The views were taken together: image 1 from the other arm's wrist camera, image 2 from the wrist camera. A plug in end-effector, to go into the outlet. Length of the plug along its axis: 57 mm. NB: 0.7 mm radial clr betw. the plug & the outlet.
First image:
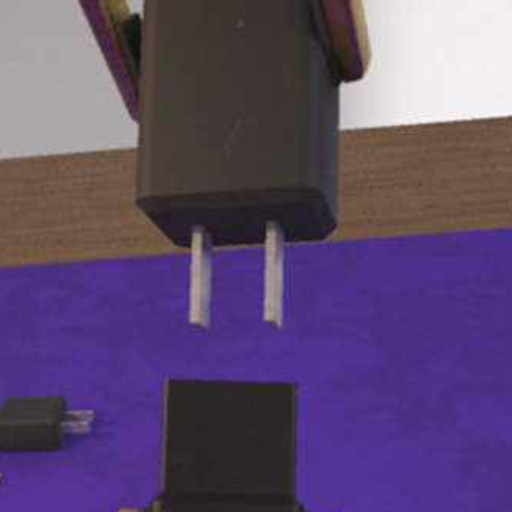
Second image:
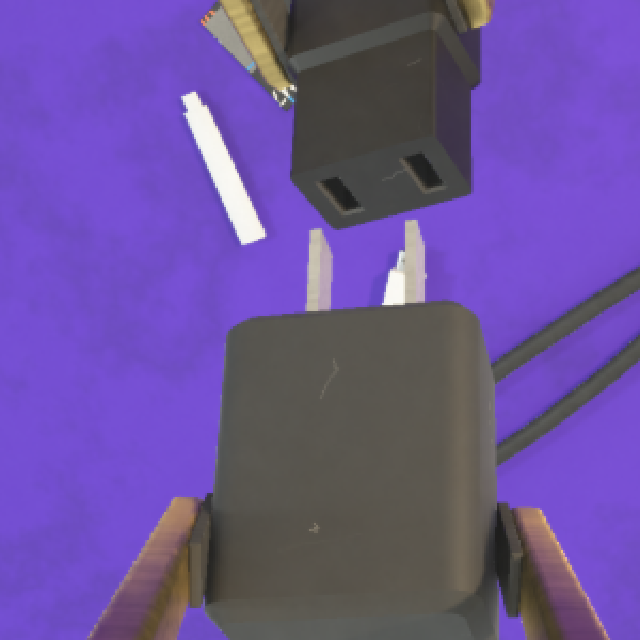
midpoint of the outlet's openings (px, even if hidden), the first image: [230, 387]
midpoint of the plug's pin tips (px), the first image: [235, 327]
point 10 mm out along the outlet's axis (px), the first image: [232, 329]
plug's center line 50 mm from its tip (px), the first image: [243, 44]
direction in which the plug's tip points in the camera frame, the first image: [-0.03, 0.99, -0.11]
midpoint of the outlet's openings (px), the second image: [381, 185]
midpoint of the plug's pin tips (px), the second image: [368, 236]
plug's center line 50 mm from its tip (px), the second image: [357, 590]
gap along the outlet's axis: 10 mm
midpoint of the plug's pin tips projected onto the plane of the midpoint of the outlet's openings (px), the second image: [369, 176]
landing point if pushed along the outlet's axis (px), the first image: [234, 385]
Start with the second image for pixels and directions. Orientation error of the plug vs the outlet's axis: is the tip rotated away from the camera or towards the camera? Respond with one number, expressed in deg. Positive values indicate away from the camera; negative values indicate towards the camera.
0
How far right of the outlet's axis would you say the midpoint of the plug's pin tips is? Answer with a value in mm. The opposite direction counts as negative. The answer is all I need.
-2
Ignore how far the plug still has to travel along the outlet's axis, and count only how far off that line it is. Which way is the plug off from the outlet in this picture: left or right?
left
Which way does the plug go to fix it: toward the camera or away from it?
Away from the camera, 2 mm.
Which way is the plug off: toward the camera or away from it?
Toward the camera, 2 mm.
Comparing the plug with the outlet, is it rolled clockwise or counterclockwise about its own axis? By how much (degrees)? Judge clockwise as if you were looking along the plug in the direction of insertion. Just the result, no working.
clockwise, 15 degrees
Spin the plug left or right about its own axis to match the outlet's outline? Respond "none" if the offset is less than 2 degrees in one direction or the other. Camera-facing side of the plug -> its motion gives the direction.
left
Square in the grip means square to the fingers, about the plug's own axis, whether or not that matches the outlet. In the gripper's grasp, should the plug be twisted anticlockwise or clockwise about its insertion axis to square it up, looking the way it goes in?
Clockwise
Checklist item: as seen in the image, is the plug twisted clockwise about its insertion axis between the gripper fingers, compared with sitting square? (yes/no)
No
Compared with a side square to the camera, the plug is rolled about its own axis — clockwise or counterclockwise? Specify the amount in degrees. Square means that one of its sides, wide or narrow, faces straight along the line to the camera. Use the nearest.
counterclockwise, 13 degrees
